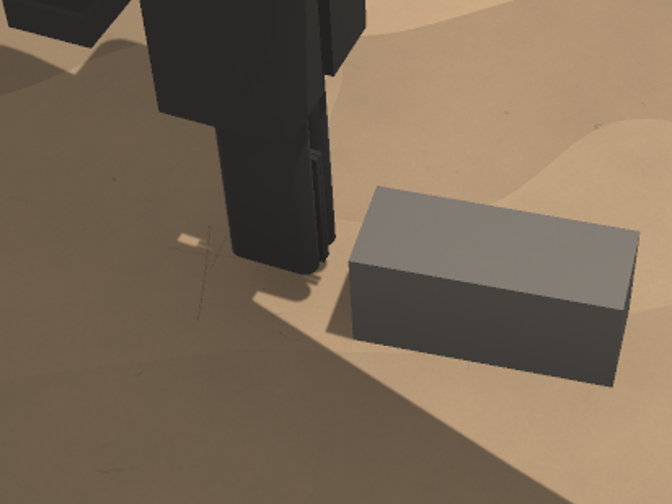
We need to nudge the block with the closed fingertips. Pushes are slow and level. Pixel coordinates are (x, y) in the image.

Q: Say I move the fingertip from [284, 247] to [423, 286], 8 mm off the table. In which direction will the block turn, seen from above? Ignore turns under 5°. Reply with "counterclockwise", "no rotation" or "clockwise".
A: no rotation
